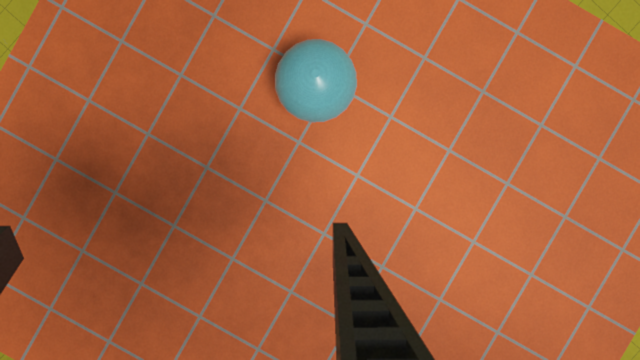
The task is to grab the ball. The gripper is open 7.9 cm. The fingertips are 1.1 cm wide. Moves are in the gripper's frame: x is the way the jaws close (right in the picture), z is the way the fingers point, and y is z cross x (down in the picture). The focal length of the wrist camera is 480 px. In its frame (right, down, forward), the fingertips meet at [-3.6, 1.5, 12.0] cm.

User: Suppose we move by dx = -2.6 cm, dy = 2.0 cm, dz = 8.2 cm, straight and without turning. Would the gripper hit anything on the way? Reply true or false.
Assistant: false

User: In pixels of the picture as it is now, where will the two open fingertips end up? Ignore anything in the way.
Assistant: [74, 154] and [263, 153]
